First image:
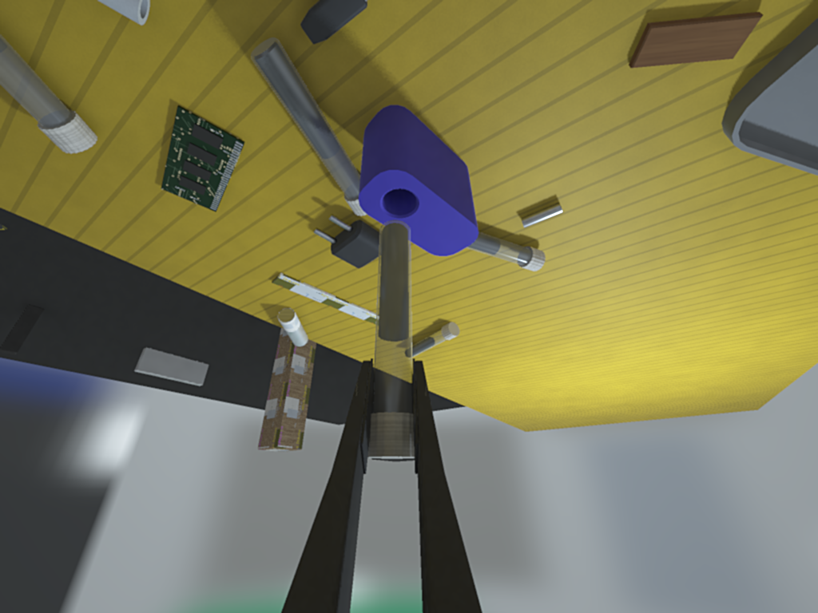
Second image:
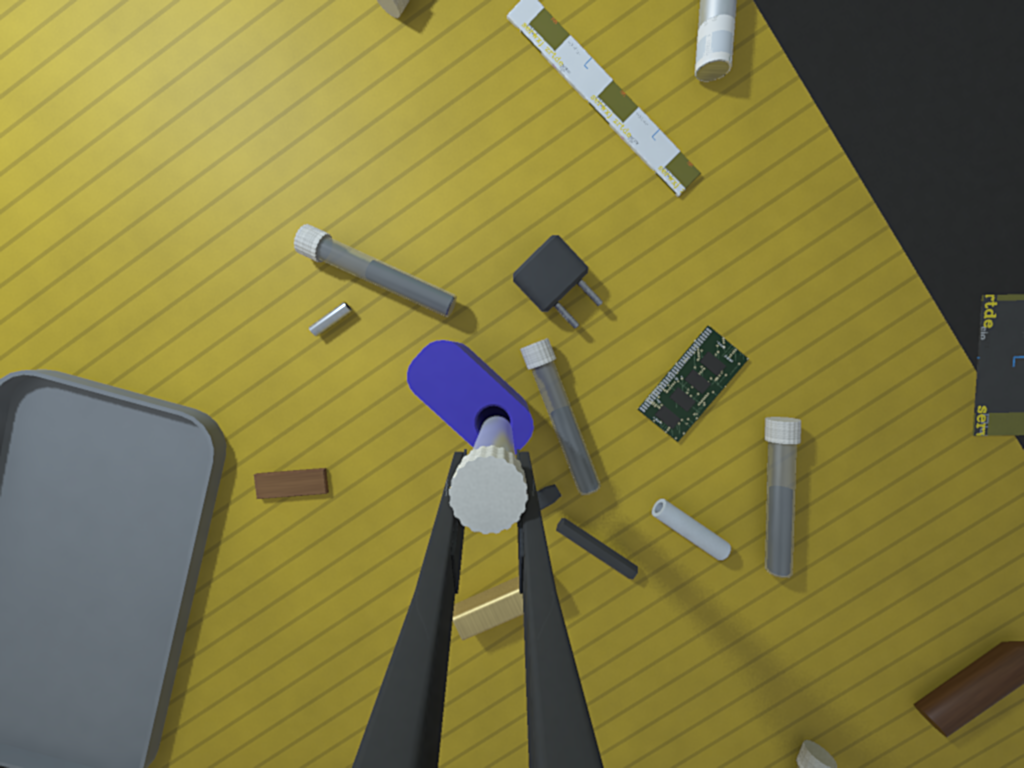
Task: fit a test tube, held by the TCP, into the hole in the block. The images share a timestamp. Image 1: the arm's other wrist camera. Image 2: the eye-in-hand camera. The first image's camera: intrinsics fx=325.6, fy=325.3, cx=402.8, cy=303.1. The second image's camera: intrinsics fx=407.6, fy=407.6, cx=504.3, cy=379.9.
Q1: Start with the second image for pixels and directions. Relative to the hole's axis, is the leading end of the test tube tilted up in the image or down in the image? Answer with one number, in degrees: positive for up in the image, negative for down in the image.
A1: -2.9
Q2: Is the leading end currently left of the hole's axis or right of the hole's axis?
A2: right
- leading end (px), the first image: x=395, y=229
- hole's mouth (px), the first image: x=399, y=204
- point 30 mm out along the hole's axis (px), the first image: x=399, y=252
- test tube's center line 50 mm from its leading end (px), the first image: x=393, y=329
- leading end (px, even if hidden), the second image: x=496, y=431
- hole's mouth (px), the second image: x=493, y=423
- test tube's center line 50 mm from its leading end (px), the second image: x=493, y=453
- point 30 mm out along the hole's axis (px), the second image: x=490, y=435
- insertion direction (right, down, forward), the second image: [0.01, -0.07, 1.00]
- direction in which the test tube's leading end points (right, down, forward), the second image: [0.00, -0.02, 1.00]
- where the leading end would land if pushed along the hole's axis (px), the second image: x=497, y=424
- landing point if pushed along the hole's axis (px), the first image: x=395, y=202
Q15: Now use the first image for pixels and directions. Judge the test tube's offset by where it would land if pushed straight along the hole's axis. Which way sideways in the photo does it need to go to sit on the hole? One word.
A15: right
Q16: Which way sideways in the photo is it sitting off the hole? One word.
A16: left
